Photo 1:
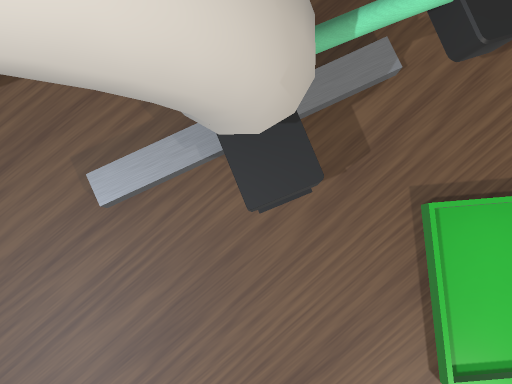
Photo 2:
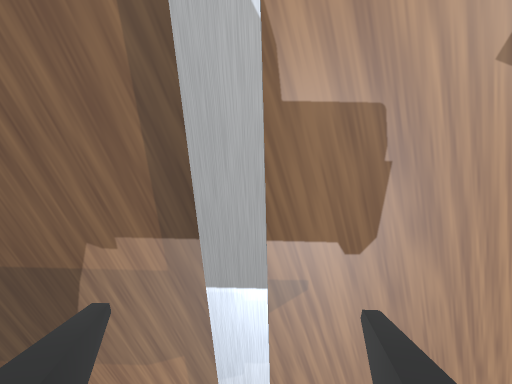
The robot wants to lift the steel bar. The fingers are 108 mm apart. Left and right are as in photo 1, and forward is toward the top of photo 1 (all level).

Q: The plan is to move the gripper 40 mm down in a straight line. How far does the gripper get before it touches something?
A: About 28 mm
